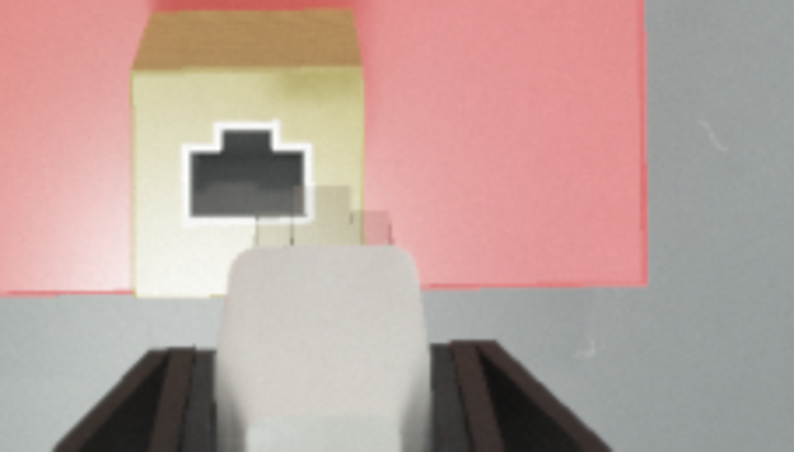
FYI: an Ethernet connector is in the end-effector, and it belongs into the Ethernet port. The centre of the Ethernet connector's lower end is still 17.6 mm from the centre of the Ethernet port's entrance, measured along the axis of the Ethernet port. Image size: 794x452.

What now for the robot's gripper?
Shift the Ethernet connector 7.2 mm to the left and 1.7 mm away from the viewer. Then guide it straight in.
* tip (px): (324, 247)
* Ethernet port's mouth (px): (247, 183)
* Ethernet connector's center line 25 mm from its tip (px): (324, 414)
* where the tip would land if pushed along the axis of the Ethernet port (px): (319, 166)
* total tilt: 2°
